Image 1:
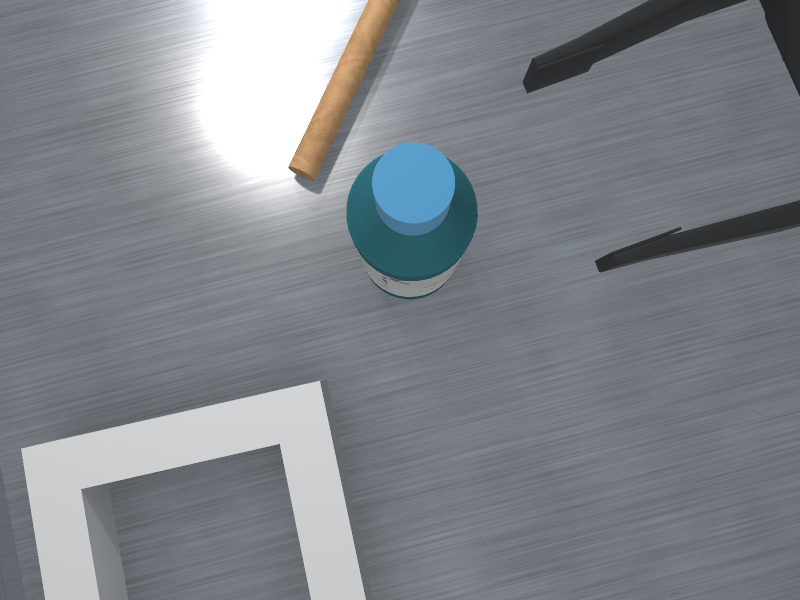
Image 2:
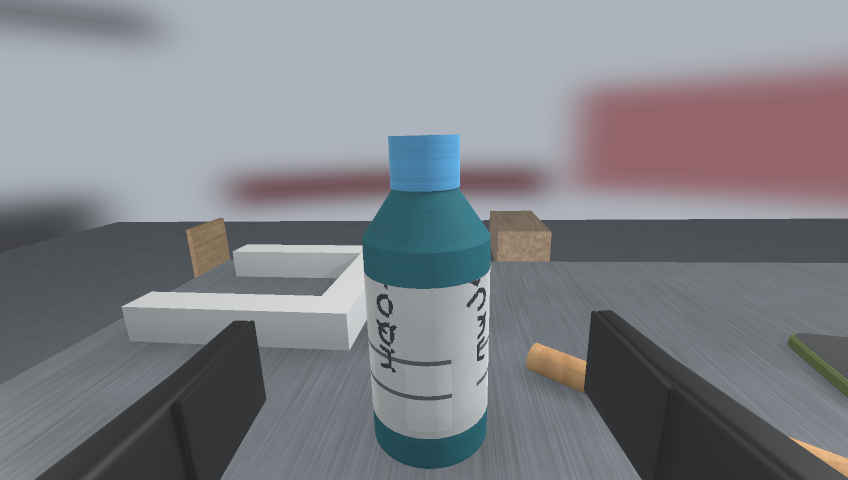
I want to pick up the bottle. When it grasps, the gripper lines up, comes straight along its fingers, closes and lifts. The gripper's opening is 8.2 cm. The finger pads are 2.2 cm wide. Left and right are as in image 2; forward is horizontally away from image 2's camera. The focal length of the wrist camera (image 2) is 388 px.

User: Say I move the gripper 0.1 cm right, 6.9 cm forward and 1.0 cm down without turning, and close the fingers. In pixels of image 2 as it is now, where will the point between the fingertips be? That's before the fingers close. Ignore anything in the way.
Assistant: (427, 286)

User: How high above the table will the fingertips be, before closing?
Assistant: 7.1 cm

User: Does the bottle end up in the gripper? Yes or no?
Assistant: Yes
